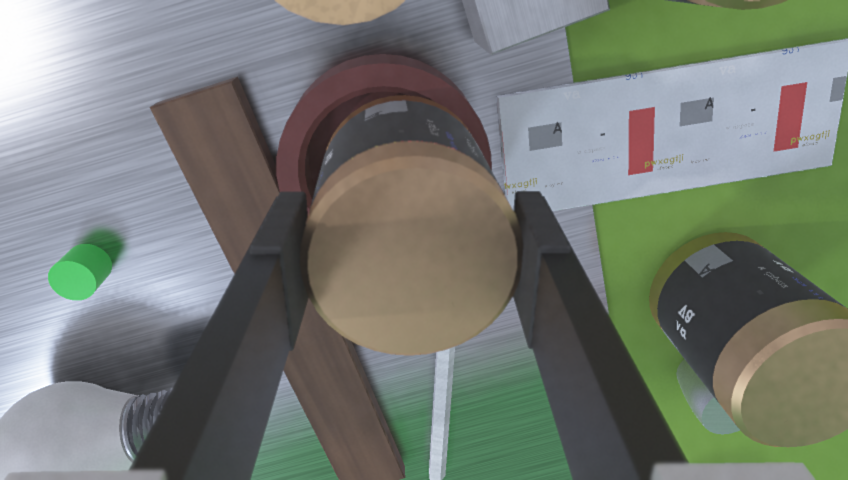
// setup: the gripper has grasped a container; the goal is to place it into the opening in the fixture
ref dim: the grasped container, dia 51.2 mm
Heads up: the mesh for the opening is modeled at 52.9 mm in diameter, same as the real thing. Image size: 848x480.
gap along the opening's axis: 0.2 mm
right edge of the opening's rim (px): [465, 168]
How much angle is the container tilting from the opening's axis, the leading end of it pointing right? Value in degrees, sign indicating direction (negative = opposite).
0
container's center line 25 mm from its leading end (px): [405, 200]
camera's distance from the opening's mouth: 19.2 cm
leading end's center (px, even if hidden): [402, 172]
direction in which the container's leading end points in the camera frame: [-0.07, -0.43, 0.90]
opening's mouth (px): [385, 174]
